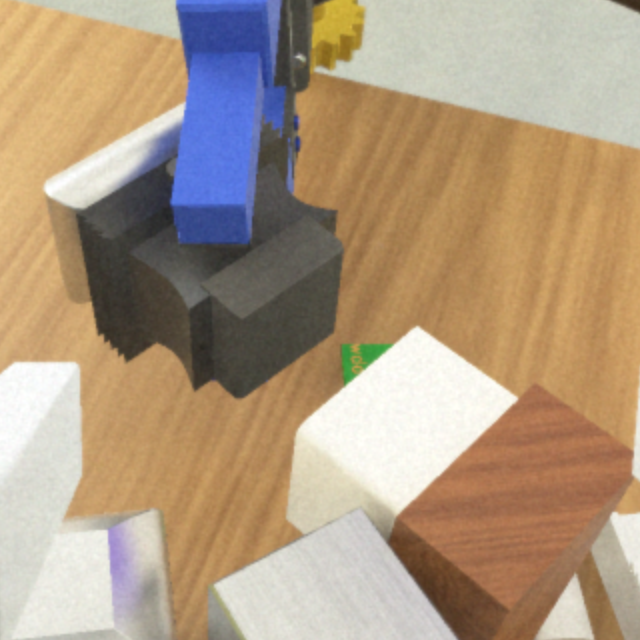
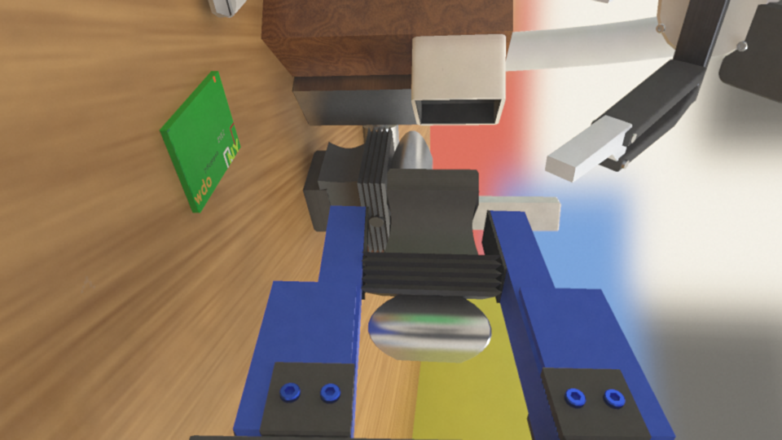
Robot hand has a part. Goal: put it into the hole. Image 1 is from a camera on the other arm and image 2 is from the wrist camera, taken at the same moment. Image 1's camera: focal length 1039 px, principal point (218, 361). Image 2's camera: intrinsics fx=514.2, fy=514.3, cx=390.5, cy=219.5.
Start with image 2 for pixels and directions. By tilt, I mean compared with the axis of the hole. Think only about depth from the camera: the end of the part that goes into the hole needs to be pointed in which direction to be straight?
Toward the camera

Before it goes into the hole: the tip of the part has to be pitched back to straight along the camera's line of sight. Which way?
Toward the lens

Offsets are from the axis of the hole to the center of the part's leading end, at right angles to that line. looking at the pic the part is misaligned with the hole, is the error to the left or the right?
to the left

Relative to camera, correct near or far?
Far

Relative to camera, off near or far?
Near

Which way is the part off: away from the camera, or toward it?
toward
